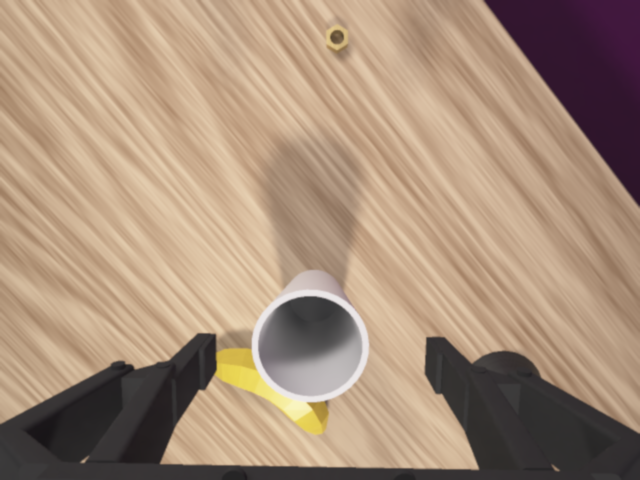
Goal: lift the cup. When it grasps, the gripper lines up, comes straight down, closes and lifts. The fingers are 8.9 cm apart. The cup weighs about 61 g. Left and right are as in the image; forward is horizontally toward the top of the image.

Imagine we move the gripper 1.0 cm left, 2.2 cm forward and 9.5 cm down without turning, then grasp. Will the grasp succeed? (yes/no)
no
